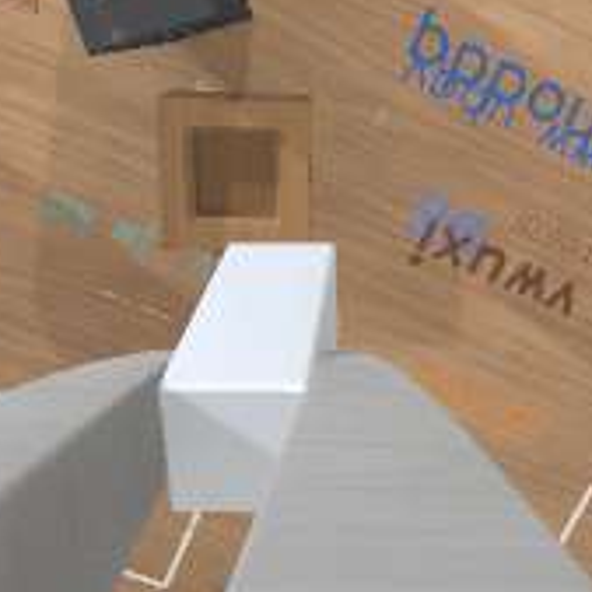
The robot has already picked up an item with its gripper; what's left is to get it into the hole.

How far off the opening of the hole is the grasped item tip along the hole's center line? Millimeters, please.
Hard to tell from nearly end-on: about 45 to 71 mm. A side view would settle it.
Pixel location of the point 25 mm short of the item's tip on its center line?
x=268, y=345
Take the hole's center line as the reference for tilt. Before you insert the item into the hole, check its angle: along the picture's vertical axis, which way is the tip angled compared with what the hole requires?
Up
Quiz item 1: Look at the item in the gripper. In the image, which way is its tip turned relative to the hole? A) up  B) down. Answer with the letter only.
A
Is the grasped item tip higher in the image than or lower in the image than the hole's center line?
Lower
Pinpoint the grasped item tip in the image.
x=284, y=292
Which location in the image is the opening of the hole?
x=235, y=177
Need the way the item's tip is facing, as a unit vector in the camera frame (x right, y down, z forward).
[0.00, -0.43, 0.90]
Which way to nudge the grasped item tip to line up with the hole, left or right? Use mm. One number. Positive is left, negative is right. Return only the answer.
14
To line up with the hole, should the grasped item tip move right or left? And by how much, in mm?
14 mm left
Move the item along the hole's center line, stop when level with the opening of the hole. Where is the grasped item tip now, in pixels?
x=292, y=225
